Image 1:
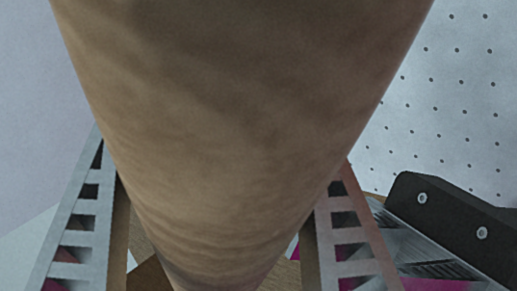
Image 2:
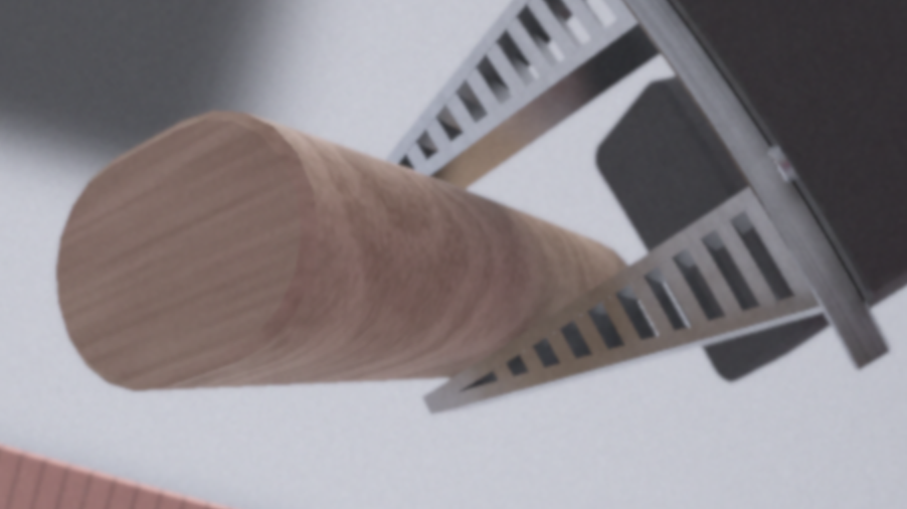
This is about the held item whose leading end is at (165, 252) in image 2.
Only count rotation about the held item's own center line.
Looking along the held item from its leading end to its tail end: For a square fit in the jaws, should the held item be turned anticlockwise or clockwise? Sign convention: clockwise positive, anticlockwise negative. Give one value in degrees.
-15

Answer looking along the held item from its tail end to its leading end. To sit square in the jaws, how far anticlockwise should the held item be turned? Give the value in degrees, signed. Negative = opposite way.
-15

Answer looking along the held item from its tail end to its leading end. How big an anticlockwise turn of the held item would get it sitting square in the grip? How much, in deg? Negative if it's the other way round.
-15

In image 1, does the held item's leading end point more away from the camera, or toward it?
away

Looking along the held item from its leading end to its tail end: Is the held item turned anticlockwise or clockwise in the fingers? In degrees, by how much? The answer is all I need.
clockwise, 15°
